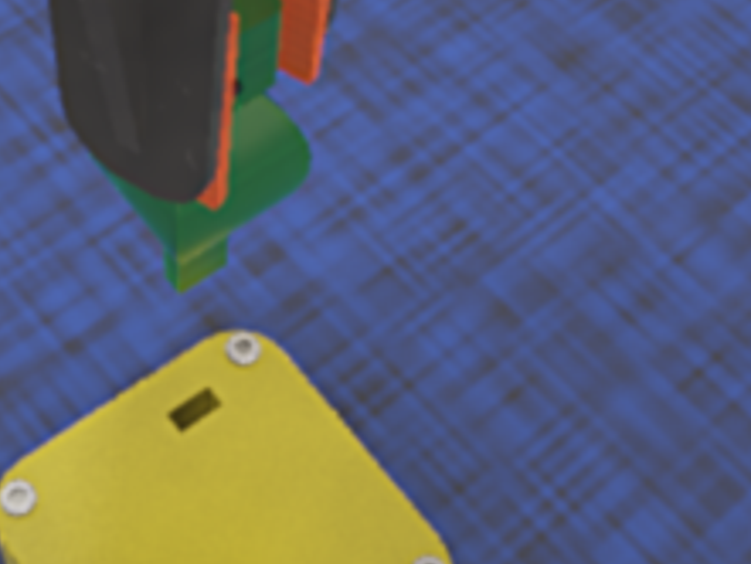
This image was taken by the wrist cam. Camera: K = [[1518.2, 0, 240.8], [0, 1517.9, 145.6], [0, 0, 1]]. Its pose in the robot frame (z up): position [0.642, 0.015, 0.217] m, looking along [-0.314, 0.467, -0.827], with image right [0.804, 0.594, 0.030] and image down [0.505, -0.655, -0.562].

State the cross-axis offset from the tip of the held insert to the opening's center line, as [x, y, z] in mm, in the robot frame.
[-1.2, 1.7, 0.0]
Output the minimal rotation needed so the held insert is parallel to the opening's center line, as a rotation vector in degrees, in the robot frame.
[0, 0, 0]
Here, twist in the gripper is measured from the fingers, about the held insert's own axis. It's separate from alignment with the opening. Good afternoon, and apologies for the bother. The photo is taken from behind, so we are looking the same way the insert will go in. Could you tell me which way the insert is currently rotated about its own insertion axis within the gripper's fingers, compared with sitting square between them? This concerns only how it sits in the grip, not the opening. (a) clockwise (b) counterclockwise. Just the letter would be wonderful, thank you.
a
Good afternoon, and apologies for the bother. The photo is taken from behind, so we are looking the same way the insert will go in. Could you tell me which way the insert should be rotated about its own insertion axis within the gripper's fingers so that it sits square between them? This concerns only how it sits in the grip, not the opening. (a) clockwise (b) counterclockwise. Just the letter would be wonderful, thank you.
b
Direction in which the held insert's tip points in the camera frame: [-0.03, 0.56, 0.83]
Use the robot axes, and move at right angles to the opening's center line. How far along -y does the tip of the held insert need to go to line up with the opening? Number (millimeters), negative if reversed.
-1.7
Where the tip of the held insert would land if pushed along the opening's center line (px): (194,421)
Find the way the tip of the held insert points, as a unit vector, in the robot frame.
[0.00, 0.00, -1.00]
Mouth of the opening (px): (194,409)
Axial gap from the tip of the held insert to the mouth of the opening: 49.1 mm
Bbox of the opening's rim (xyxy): [165, 385, 223, 433]
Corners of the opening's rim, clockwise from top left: (165,414), (208,385), (223,404), (180,433)
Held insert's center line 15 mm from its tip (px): (196,212)
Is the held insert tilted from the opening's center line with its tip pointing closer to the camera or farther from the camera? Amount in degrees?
0.0°
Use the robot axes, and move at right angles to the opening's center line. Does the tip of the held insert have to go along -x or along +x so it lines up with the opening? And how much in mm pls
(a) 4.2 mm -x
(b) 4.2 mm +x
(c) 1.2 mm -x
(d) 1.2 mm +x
c
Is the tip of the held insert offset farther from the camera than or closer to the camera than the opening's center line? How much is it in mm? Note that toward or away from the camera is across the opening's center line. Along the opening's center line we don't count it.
Closer, 2.1 mm
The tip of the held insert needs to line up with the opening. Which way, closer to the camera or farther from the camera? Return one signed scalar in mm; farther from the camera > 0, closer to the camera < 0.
+2.1
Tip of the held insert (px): (195,270)
